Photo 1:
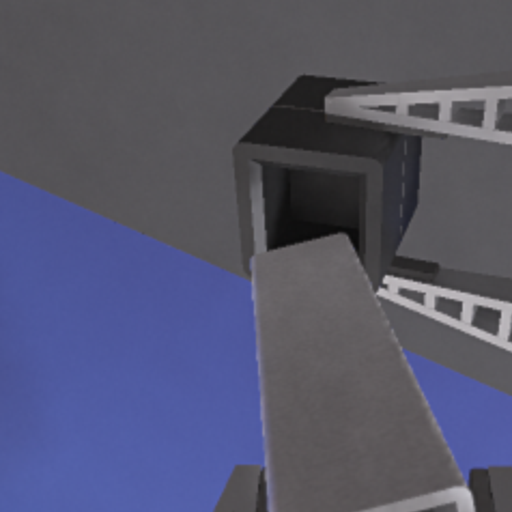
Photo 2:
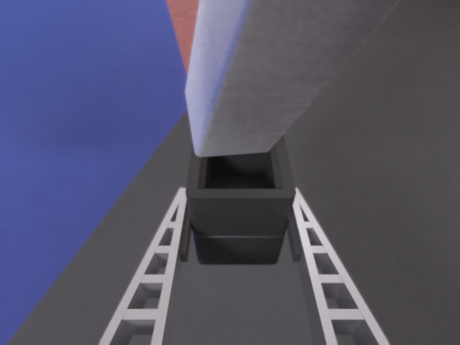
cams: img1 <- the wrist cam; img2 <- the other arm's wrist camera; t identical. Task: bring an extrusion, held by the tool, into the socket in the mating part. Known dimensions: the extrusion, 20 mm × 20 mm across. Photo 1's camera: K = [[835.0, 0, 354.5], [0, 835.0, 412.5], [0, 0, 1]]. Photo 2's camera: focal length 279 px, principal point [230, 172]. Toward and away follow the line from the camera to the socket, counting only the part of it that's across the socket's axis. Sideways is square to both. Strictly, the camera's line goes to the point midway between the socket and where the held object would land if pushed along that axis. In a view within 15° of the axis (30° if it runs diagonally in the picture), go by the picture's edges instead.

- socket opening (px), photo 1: [308, 222]
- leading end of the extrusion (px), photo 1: [310, 291]
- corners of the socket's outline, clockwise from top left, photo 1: [257, 168], [357, 181], [356, 273], [263, 259]
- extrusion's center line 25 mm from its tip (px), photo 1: [321, 336]
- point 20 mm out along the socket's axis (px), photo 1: [278, 268]
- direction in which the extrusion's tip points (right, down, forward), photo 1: [-0.13, -0.45, 0.89]
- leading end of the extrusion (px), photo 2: [227, 119]
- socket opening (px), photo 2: [239, 159]
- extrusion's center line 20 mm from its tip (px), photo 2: [251, 66]
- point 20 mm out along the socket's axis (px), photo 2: [241, 107]
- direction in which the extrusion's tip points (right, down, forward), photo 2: [-0.24, 0.35, 0.90]
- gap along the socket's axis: 20.6 mm
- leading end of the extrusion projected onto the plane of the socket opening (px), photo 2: [228, 174]
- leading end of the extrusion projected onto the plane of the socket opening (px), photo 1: [338, 242]
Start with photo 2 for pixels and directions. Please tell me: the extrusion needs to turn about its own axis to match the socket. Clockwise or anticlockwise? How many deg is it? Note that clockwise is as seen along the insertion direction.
13.6° clockwise
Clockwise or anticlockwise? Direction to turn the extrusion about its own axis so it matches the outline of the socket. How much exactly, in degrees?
13.6° clockwise
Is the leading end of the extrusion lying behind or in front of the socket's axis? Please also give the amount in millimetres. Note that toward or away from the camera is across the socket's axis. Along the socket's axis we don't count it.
6.9 mm in front
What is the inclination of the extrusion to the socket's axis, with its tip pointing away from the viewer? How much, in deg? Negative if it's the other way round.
22.5
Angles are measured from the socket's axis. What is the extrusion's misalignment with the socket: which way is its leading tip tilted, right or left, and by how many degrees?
Left, 14.5 degrees
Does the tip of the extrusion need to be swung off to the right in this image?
Yes.
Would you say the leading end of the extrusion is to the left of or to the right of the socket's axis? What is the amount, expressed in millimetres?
3.6 mm left
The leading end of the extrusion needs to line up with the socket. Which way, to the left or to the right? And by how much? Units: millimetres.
3.6 mm right
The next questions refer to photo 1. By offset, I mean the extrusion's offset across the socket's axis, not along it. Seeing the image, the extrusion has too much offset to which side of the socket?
The right
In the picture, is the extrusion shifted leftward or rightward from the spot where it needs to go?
It's shifted rightward.
